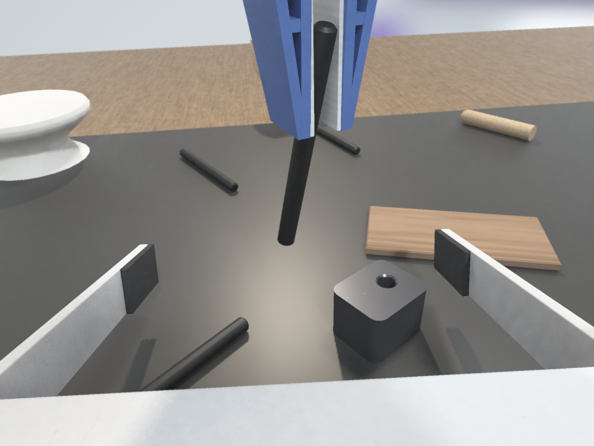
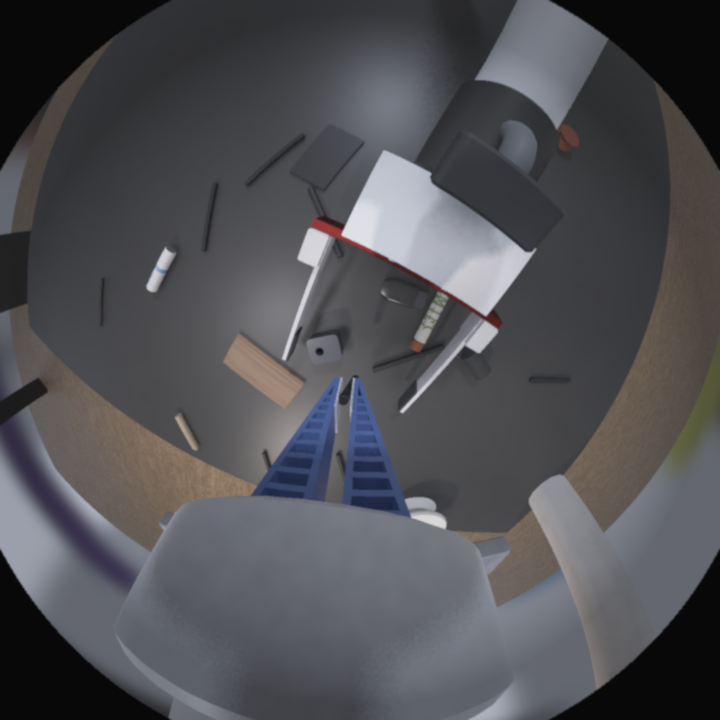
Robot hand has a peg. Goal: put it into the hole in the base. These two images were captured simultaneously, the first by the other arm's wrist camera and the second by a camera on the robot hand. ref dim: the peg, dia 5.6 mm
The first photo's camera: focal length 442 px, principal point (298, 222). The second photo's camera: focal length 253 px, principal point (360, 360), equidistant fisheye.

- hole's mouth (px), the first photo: (386, 281)
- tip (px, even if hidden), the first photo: (285, 241)
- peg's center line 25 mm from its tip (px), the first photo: (296, 180)
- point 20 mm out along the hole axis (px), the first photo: (391, 232)
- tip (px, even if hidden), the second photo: (355, 378)
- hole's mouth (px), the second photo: (319, 351)
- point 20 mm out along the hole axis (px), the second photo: (314, 360)
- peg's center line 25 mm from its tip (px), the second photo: (352, 384)
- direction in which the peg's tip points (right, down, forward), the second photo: [0.08, -0.09, 0.99]
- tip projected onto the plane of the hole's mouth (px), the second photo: (356, 369)
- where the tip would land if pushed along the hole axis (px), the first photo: (287, 285)

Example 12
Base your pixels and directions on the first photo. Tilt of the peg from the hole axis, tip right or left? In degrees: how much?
11° left

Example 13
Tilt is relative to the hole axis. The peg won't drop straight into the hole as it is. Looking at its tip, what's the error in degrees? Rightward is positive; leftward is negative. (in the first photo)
-11°

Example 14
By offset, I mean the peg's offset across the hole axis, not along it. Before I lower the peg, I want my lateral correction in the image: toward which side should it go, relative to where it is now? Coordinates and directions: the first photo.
The right.

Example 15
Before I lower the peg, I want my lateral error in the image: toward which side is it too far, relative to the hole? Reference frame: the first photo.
The left.

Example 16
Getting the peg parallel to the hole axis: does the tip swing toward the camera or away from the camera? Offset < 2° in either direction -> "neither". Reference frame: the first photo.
toward

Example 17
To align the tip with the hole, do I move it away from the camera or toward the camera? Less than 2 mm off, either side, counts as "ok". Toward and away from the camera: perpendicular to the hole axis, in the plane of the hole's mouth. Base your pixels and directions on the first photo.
away

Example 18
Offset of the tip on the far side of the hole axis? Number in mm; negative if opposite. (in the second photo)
5.7
